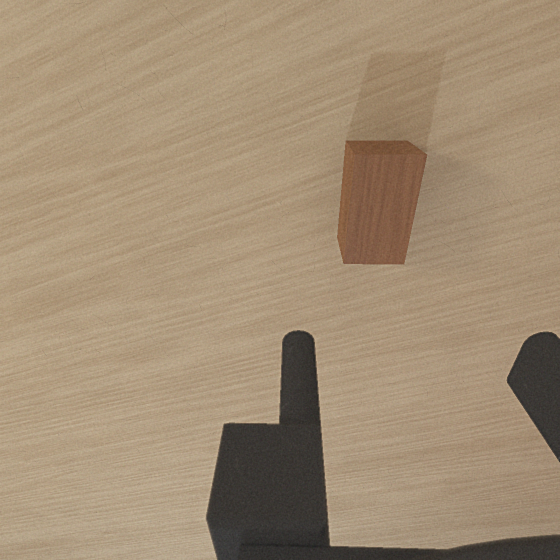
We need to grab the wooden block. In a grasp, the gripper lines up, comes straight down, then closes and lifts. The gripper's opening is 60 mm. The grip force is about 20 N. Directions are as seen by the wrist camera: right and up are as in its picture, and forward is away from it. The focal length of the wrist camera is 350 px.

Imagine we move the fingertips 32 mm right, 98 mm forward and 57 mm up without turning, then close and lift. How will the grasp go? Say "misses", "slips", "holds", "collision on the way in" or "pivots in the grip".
collision on the way in

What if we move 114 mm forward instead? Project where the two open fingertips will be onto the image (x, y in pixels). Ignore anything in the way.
[296, 318] and [392, 318]
